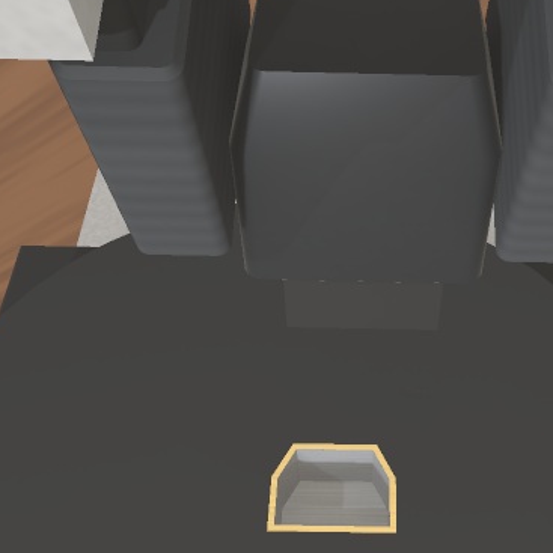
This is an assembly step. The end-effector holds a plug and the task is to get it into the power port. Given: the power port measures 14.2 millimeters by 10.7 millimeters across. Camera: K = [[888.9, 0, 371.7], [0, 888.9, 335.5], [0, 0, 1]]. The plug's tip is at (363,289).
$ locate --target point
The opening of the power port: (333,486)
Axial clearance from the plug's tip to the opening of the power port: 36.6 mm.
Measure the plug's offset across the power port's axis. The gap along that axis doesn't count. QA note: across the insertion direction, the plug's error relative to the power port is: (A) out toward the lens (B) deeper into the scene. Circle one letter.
B

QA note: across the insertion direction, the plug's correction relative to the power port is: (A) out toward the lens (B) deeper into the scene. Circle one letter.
A

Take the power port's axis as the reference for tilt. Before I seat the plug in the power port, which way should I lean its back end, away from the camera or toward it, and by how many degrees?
Toward the camera, by 3 degrees.

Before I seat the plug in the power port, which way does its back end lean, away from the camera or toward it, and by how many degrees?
Away from the camera, by 3 degrees.
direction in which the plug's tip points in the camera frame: [-0.02, 0.64, 0.77]
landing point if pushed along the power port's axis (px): (361,472)
